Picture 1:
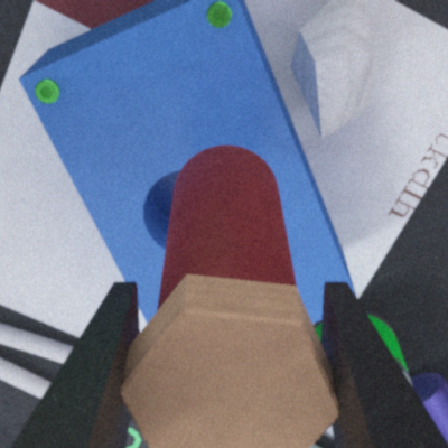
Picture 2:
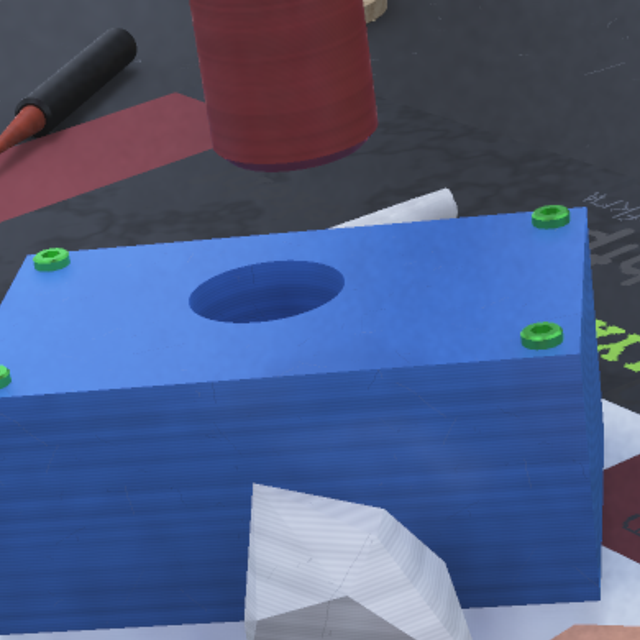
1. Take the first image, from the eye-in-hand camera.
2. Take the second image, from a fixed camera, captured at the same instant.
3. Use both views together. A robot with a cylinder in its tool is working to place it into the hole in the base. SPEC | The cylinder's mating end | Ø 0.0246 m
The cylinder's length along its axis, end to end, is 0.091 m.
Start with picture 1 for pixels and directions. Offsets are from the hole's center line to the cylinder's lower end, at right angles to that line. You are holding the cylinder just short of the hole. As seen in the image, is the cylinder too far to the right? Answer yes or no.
Yes

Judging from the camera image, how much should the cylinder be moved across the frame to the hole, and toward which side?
9.0 mm toward the left

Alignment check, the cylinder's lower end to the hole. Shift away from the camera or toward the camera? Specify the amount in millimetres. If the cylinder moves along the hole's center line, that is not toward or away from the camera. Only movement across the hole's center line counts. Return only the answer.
Away, 16.4 mm

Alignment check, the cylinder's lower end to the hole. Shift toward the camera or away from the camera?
Away

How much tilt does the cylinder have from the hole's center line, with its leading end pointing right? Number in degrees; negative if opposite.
-0.7

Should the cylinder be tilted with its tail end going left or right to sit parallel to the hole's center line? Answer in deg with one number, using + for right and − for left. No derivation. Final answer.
-0.7

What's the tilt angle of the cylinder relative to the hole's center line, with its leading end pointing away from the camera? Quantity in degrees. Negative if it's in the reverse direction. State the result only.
0.1

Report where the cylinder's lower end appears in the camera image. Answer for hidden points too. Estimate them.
(226, 193)

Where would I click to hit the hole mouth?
(189, 214)

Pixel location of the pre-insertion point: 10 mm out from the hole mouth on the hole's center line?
(187, 227)

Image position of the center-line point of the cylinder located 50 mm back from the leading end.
(228, 283)

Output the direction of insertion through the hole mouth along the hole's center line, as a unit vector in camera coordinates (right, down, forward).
[0.00, -0.46, 0.89]

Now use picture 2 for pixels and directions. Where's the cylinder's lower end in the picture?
(296, 146)

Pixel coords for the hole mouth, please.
(266, 291)

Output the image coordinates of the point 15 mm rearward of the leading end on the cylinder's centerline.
(282, 47)

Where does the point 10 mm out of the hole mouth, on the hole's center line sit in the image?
(257, 231)

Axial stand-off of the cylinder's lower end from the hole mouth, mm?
28.6 mm

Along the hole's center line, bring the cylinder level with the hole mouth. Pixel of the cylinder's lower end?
(321, 325)

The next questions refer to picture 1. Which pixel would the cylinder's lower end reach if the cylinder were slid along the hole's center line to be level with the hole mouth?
(226, 158)

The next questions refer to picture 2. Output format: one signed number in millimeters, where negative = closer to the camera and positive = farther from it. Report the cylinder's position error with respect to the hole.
-17.1

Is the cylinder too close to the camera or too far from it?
Too close
